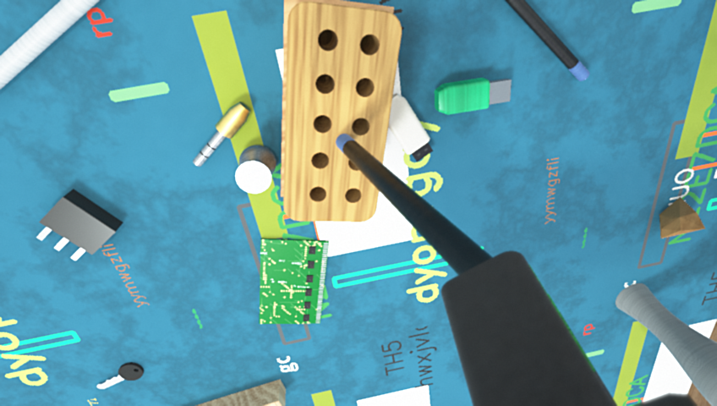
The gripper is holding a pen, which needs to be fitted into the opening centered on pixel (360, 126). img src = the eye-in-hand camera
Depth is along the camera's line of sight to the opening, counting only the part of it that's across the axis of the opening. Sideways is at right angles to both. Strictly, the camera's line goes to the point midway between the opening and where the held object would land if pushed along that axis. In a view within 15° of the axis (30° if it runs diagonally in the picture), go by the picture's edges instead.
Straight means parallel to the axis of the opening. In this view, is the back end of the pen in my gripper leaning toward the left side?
No

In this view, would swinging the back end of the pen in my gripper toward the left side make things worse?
No

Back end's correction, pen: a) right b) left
b

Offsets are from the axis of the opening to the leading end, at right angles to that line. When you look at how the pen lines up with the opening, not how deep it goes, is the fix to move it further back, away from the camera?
No

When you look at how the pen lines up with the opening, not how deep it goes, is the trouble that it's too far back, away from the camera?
Yes

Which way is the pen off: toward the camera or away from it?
Away from the camera, 3 mm.

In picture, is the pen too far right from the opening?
No
